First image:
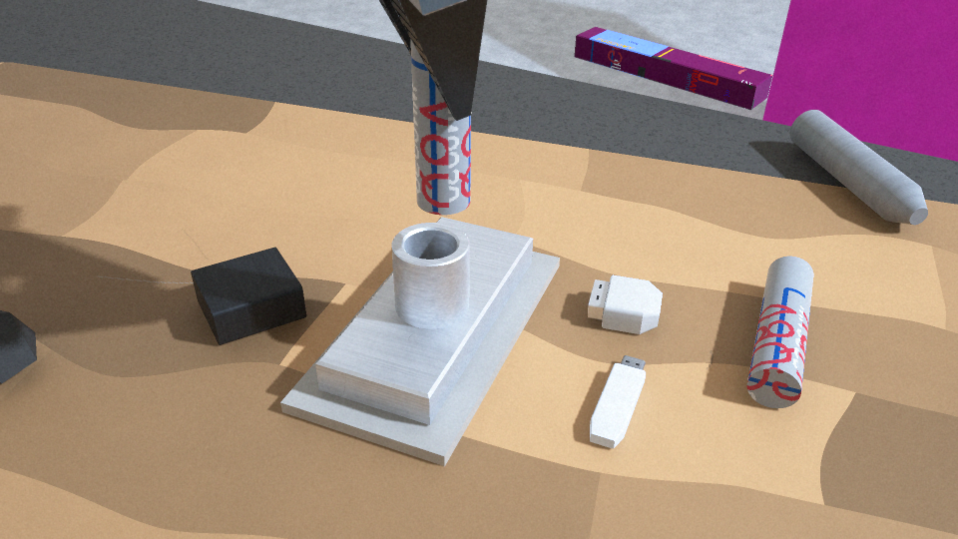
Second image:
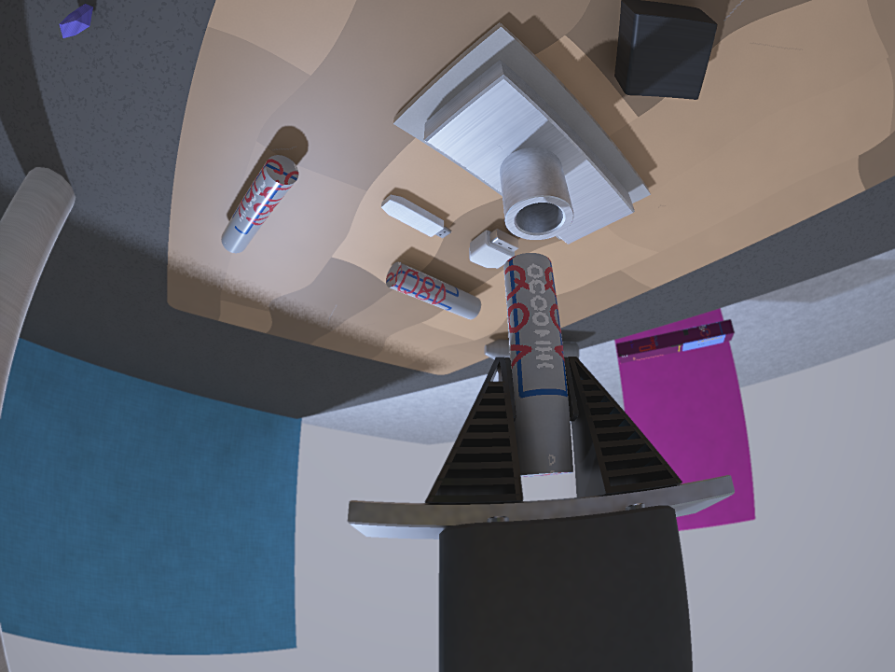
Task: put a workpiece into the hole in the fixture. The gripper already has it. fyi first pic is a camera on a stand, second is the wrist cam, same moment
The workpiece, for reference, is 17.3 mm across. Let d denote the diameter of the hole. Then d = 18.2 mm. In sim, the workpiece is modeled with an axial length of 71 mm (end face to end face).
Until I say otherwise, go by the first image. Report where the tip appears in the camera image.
(443, 200)
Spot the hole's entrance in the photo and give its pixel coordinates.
(430, 242)
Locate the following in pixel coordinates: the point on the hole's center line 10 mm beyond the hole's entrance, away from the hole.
(429, 217)
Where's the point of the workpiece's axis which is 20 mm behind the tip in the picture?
(442, 144)
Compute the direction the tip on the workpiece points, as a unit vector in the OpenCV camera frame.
[-0.01, 0.81, 0.58]
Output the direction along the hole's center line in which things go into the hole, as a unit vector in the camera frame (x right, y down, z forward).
[-0.01, 0.81, 0.58]
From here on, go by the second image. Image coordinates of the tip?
(527, 266)
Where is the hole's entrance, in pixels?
(539, 219)
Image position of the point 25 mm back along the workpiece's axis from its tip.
(534, 331)
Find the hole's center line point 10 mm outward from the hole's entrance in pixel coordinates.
(543, 240)
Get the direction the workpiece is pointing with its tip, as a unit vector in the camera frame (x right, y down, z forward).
[0.00, -0.92, 0.39]
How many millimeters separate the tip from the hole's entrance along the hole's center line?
19.6 mm
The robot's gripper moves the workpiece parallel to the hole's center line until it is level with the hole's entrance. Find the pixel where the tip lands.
(522, 223)
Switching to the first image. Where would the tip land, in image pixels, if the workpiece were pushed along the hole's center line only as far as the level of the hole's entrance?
(444, 251)
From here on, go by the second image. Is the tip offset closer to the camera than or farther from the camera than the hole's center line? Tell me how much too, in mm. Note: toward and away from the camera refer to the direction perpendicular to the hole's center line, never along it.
1.1 mm farther
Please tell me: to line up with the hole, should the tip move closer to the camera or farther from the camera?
Closer
